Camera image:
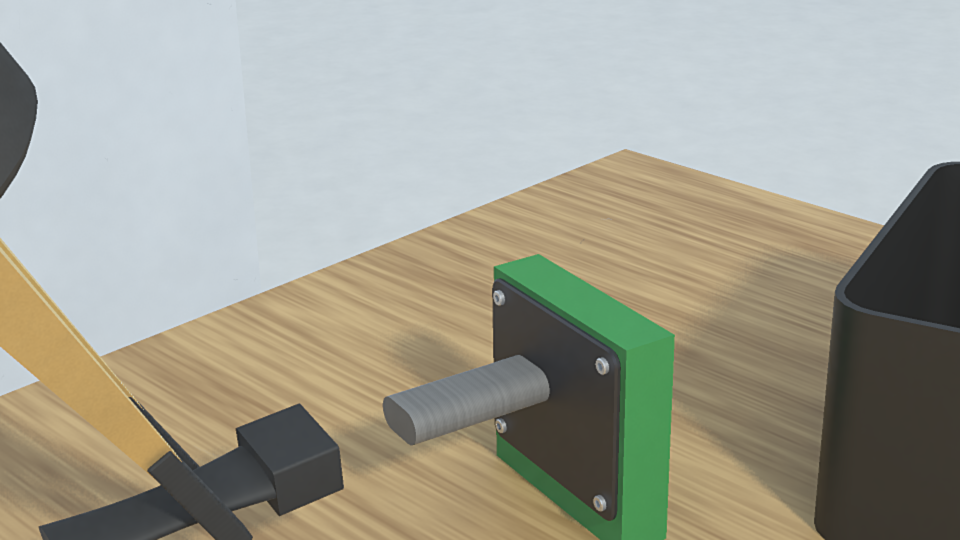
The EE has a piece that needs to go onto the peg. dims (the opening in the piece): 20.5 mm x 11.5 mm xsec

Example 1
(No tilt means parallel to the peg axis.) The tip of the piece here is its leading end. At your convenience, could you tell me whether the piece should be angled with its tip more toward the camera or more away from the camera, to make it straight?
Away

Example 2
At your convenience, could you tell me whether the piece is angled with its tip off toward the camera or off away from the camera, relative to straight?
Toward

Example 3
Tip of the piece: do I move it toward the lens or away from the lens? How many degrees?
Away from the lens, 3°

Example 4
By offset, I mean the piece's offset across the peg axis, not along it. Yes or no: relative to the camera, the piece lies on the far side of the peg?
No

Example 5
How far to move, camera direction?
2 mm away from the camera.

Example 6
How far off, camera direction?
2 mm too close to the camera.

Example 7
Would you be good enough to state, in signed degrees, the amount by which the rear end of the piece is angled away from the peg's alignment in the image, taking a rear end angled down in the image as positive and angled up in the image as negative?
+4°

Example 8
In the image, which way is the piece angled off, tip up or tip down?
Tip up

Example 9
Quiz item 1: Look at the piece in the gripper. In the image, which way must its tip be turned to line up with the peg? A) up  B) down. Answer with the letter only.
B
